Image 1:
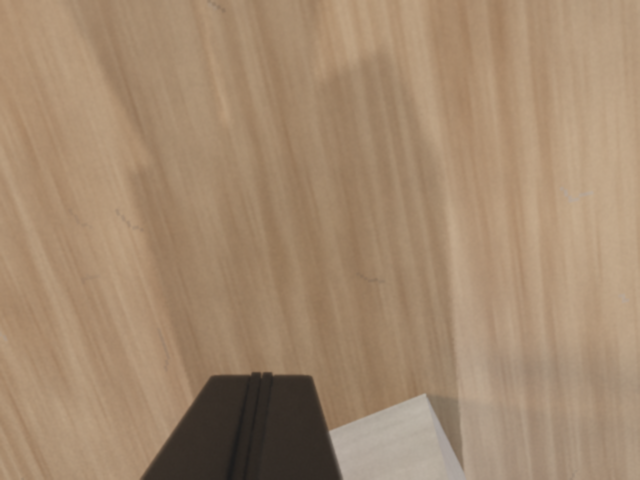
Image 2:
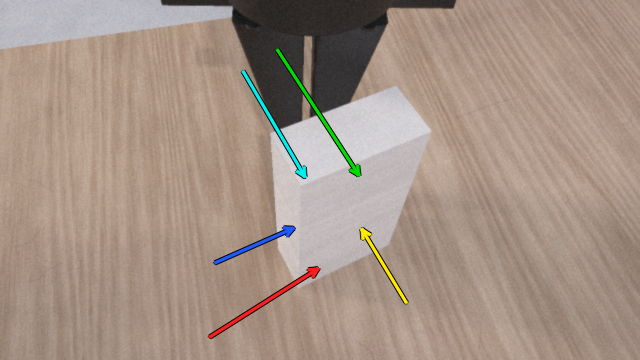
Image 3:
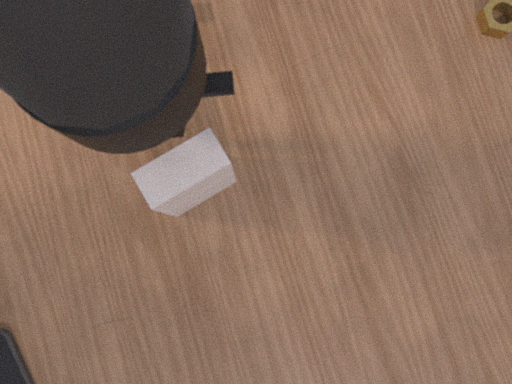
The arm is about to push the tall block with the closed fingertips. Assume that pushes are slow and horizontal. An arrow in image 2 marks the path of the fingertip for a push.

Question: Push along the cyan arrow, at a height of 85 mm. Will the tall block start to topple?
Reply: Yes.
